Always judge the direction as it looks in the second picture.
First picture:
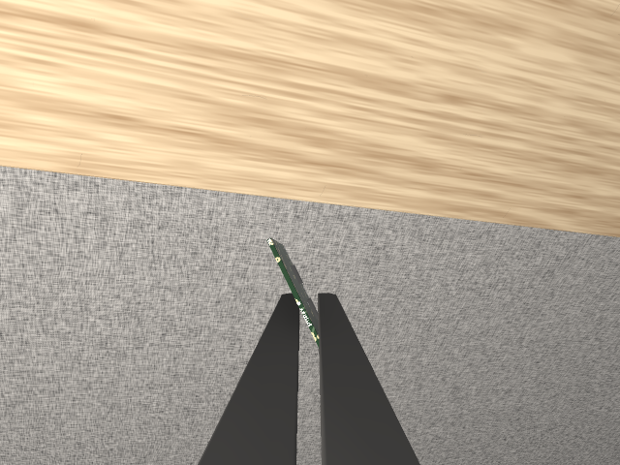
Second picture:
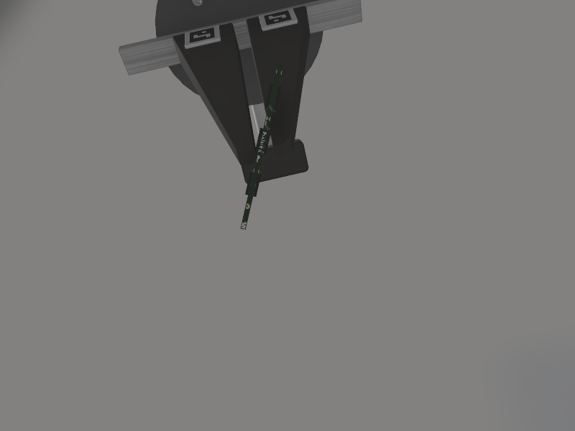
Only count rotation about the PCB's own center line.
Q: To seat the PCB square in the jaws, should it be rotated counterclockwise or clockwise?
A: Counterclockwise
